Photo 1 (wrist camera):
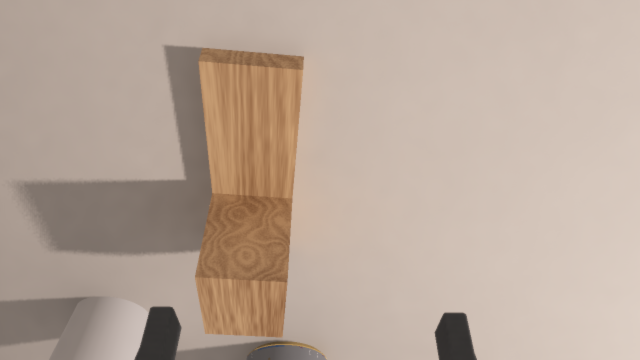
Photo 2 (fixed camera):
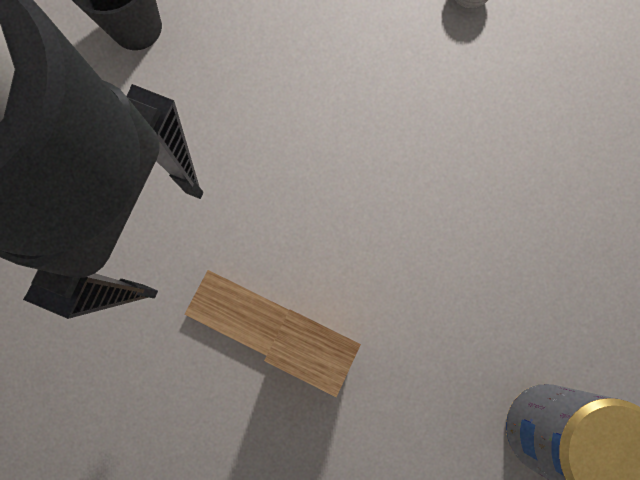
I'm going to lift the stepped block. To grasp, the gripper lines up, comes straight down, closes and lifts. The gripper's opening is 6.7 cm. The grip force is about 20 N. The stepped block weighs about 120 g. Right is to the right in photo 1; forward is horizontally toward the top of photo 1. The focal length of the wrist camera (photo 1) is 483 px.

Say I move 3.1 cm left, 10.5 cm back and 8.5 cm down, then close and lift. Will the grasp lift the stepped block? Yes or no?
Yes

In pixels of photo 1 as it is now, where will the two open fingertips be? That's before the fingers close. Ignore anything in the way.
(196, 259) and (321, 262)
